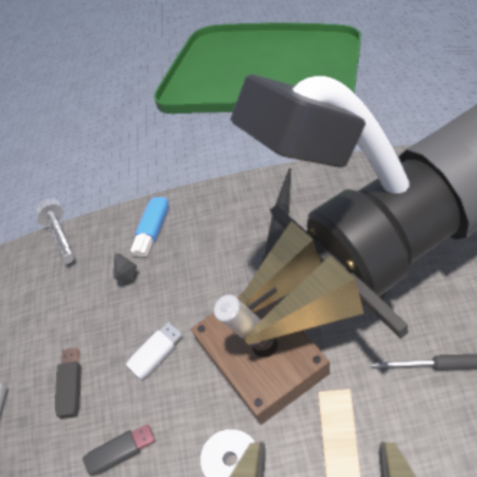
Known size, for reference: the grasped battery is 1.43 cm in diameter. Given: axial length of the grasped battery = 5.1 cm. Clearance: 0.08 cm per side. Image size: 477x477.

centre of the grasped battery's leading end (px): (262, 338)
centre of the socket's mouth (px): (264, 345)
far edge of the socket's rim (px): (262, 334)
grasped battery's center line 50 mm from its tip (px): (226, 307)
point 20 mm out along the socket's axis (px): (260, 330)
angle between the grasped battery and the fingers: 99°
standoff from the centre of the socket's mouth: 9 mm
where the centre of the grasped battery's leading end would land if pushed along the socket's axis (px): (264, 345)
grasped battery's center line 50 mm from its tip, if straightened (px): (251, 293)

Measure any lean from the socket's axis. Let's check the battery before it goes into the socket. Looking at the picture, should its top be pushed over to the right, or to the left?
Right

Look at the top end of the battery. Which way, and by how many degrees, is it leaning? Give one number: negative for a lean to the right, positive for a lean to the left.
+16°
